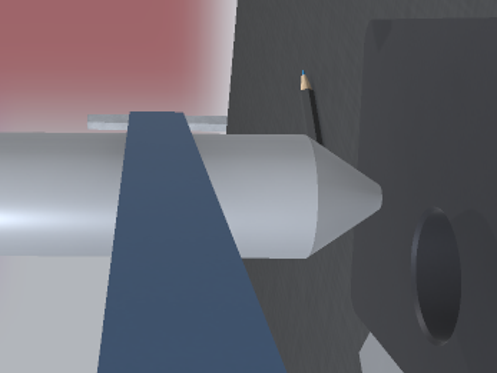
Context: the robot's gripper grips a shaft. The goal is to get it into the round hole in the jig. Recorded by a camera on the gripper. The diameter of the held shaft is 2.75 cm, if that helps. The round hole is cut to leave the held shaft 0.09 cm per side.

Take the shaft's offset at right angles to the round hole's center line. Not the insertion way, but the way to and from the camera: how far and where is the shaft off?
4 mm too close to the camera
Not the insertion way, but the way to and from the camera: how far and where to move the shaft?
4 mm farther from the camera
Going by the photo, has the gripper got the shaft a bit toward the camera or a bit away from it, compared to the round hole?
A bit toward the camera, 4 mm.
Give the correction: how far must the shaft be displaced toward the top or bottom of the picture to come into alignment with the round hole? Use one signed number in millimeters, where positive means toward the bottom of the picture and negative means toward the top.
+17 mm
